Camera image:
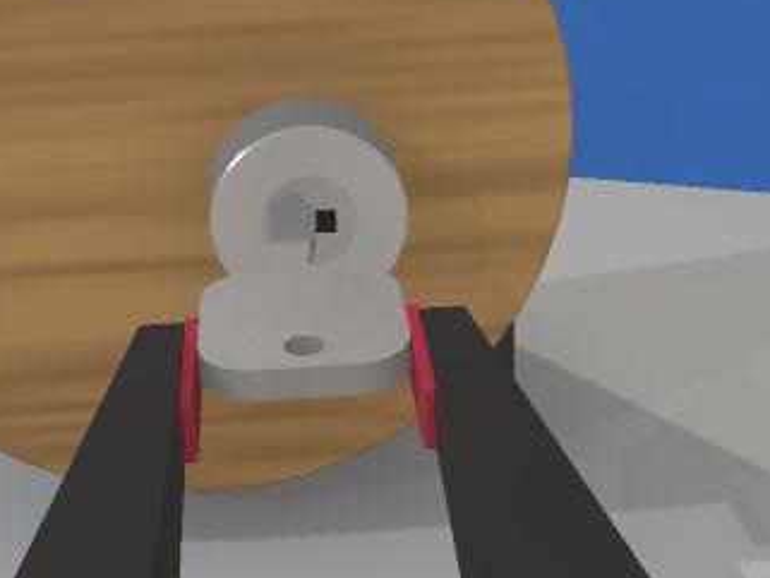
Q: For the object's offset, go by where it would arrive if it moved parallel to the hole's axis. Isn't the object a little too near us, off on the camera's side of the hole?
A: Yes
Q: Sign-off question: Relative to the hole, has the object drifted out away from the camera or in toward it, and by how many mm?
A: In toward the camera, 3.8 mm
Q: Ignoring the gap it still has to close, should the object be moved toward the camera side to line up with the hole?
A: No
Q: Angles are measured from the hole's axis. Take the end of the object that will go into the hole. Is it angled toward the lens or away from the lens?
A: Toward the lens
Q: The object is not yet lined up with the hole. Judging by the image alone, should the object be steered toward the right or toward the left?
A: Toward the right
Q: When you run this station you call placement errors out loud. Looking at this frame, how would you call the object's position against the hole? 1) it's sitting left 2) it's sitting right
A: 1
